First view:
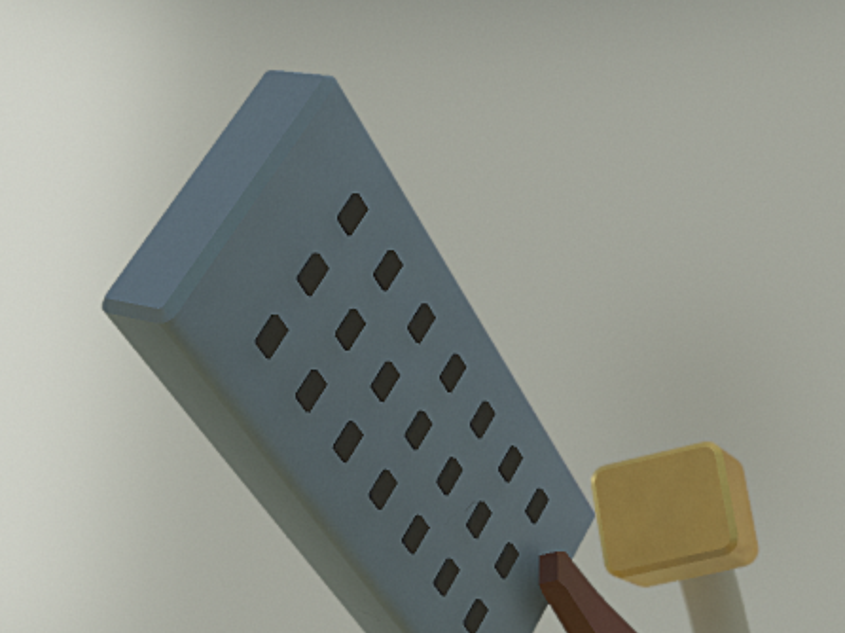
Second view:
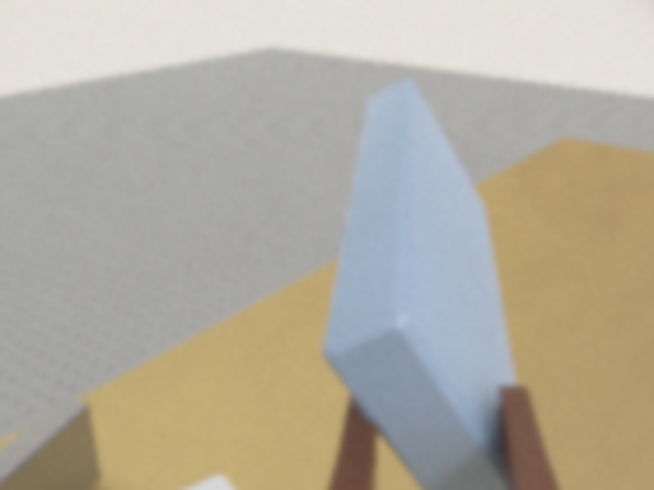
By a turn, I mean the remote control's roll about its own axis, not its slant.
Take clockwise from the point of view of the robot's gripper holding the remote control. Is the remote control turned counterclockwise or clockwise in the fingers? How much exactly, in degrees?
Counterclockwise, 29°

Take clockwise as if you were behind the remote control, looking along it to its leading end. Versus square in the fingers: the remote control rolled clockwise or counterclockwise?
Counterclockwise

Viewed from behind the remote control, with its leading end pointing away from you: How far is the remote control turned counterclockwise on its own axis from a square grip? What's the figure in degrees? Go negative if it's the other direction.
29

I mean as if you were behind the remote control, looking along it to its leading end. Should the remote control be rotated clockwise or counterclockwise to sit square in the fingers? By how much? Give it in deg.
Clockwise, 29°
